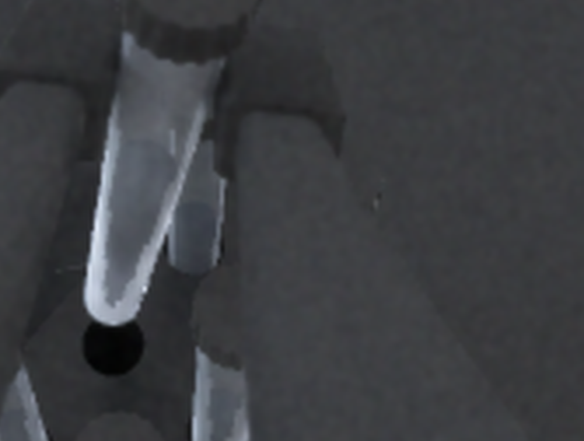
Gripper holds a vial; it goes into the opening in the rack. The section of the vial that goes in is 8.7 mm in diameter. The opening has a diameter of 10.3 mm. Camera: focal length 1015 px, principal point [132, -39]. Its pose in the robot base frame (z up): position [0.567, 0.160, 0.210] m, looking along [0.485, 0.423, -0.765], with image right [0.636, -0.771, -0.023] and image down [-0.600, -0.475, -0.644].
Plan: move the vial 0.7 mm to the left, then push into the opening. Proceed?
No. Swing the vial's rear end 5° to the left and 8° further from the camera, pivoting on its leading end. Then make that move, and slide it straight in.
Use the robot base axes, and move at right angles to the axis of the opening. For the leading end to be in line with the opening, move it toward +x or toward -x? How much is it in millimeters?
-x, 0.3 mm
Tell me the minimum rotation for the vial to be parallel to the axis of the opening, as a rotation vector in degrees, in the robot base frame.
[-9, 2, 0]
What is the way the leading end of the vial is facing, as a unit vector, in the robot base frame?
[0.03, 0.16, -0.99]
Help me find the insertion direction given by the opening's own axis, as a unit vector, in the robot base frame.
[0.00, 0.00, -1.00]
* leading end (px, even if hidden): [113, 296]
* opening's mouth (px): [113, 344]
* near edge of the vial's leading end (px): [115, 323]
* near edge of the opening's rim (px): [116, 376]
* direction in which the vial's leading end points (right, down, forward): [-0.08, 0.54, 0.84]
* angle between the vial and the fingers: 48°
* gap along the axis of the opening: 20.4 mm
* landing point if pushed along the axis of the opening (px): [117, 345]
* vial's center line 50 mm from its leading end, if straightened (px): [95, 118]
